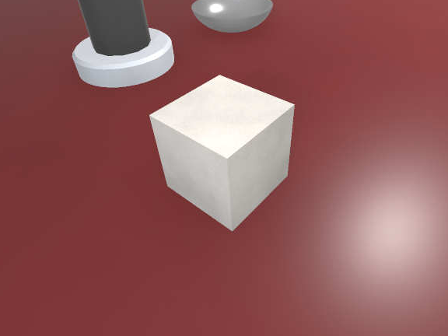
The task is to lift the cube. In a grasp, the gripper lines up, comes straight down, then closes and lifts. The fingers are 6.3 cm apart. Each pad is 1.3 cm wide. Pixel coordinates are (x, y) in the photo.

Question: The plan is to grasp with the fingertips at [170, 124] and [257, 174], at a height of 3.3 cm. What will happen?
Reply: It's held firmly, and lifts cleanly.
